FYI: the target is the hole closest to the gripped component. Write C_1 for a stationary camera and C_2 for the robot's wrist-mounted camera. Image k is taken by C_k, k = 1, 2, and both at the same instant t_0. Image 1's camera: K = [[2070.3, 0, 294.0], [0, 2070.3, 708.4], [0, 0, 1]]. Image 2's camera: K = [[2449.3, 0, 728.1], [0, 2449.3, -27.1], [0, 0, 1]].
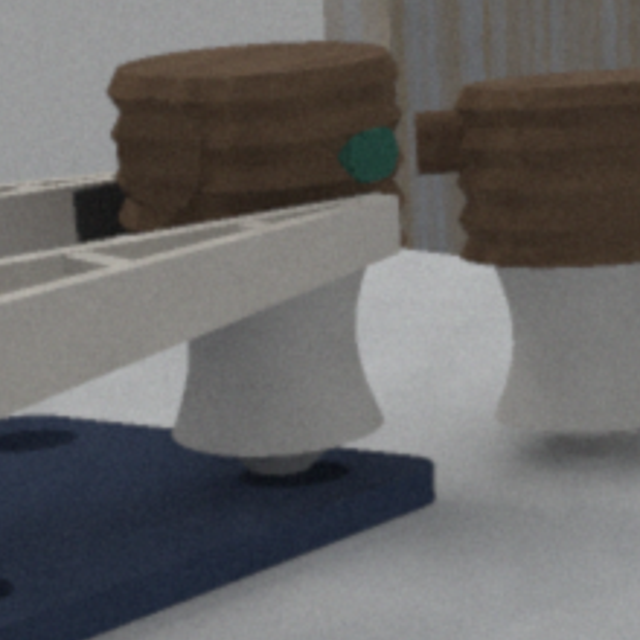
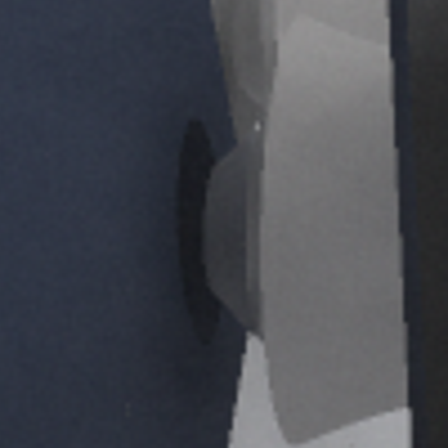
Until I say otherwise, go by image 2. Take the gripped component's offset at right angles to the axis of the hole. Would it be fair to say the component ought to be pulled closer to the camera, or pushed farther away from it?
pushed

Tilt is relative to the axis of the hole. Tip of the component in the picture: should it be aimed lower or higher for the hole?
lower
